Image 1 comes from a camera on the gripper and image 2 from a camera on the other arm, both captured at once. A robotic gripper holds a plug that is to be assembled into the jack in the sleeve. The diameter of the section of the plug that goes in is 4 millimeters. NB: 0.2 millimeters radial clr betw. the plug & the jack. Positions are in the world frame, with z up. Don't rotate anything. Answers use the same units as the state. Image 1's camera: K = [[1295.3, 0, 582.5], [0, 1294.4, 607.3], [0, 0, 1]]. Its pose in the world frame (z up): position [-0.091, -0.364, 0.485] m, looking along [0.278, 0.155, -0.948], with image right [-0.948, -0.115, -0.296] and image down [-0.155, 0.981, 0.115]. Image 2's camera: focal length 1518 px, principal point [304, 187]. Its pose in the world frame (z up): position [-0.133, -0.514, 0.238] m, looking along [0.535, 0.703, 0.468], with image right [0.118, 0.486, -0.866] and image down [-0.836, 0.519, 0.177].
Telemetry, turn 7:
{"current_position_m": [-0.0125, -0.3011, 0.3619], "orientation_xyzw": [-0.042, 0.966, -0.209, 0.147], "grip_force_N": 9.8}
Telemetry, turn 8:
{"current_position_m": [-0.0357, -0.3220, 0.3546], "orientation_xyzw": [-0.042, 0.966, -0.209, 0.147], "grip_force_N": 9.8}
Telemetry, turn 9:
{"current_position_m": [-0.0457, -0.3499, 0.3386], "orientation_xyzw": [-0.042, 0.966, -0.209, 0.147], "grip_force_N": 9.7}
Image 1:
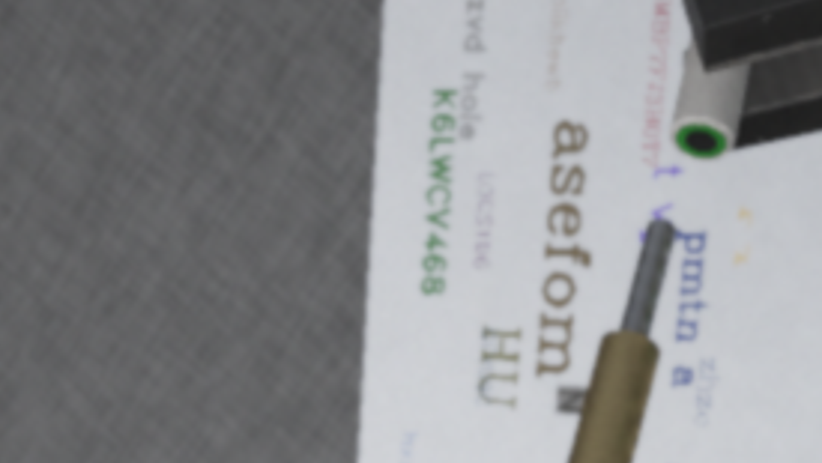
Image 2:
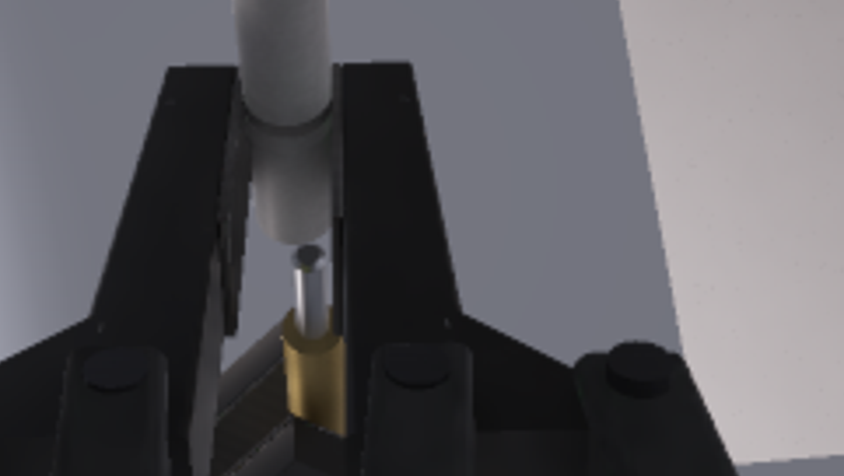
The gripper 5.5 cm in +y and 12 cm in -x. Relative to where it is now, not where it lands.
[-0.1200, 0.0550, 0.0000]
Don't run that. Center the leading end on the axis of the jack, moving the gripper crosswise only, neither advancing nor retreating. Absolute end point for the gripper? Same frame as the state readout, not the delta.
[-0.0484, -0.3503, 0.3391]
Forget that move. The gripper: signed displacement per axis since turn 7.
[-0.0332, -0.0488, -0.0233]
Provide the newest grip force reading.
9.7 N
